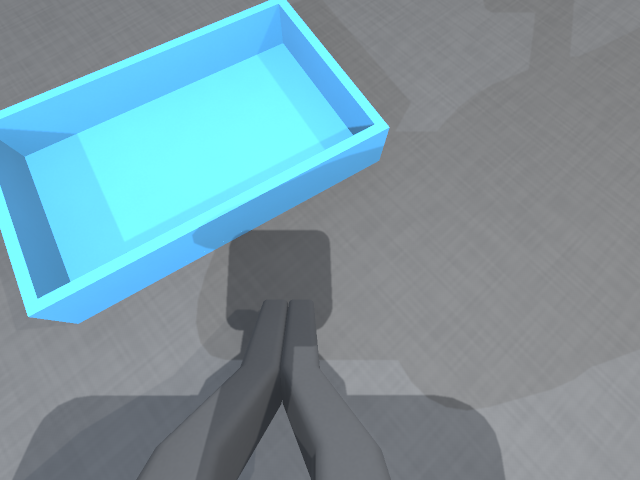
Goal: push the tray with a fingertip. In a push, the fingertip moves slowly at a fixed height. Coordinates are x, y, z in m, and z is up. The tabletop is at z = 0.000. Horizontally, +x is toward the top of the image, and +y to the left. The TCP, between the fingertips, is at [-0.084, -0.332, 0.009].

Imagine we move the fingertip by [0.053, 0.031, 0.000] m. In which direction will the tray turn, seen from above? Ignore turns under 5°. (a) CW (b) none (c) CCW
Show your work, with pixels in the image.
The push goes from [289, 319] to [215, 183].
In the image, it goes mostly up.
The center of mass is at [193, 149].
The push's line passes through the center of mass.
Pushing up, through the center of mass, slides it with almost no turn.
Answer: b

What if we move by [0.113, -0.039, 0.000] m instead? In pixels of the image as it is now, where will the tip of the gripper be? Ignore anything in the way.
[382, 66]

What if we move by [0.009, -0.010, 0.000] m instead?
[317, 292]

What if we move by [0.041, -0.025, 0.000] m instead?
[356, 211]

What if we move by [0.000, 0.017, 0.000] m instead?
[239, 319]
